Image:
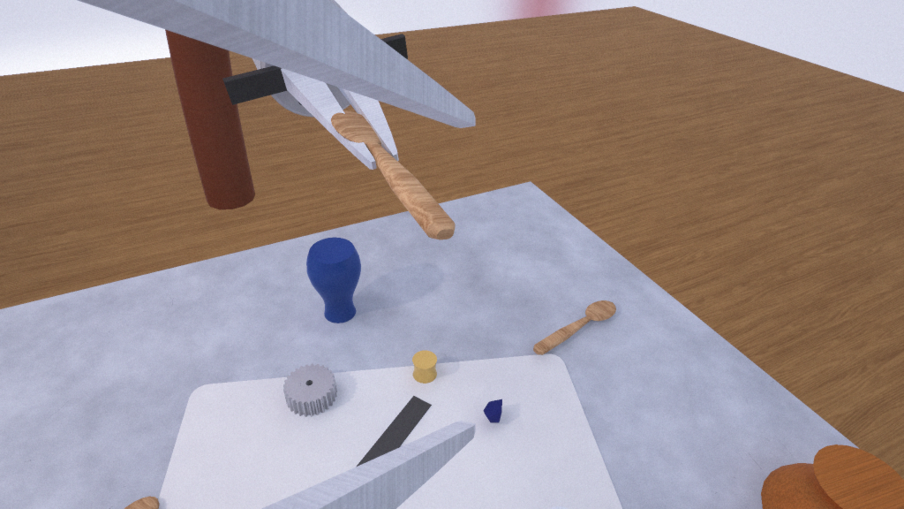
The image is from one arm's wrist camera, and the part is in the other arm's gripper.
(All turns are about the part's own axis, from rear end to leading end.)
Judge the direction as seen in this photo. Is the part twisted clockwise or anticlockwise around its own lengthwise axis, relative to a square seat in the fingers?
clockwise
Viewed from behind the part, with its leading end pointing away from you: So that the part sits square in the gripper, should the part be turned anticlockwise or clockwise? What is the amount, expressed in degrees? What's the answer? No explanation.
clockwise, 20°
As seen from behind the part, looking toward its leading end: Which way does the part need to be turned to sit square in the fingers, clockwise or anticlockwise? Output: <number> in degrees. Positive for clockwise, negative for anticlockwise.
20
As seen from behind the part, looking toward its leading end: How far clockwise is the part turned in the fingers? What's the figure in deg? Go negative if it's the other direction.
-20
